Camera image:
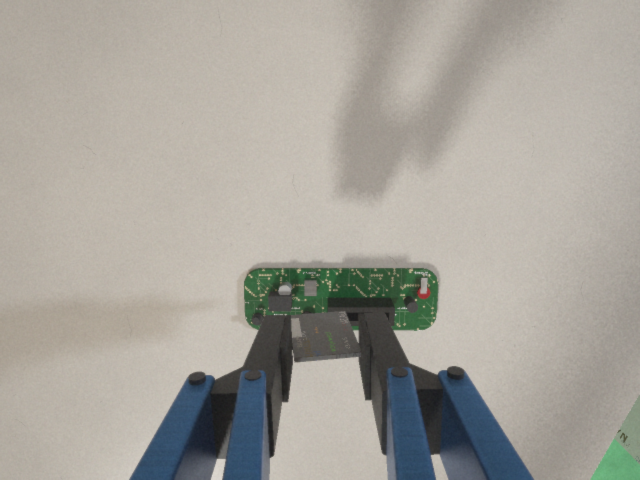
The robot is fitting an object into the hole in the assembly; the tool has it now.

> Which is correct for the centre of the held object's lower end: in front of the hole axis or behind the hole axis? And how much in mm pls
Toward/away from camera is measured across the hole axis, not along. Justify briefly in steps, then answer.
Leading end at [317, 315], hole at [361, 316]
Gap along the axis ≈ 19.6 mm
Pushed straight in, it lands at [317, 299]
Its miss has a component of 22.5 px toward the viewer
Scale that way ≈ 2.03 px/mm
Offset = 22.5 / 2.03 = 11.1 mm
Answer: in front, 11.1 mm

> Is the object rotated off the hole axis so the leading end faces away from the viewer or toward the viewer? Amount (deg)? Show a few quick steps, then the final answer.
If it were straight, the object would be seen about 22° from end-on
It's seen about 28° from end-on
Its back end leans 28 - 22 = 6° away from the viewer, so its leading end points toward the viewer
Answer: toward, 6°

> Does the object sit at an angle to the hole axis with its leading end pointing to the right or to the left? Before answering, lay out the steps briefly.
Leading end at [317, 315]
30 mm back along its center line: [327, 354]
If it were straight, that would be at [316, 347]
The difference has a component of 10.0 px to the right
At about 2.81 px/mm, that's 10.0 / 2.81 = 3.6 mm
Its back end leans asin(3.6 / 30) = 7° that way, so its leading end points to the left
Answer: left

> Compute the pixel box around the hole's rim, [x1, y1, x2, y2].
[333, 312, 389, 321]

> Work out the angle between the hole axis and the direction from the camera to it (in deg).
23°
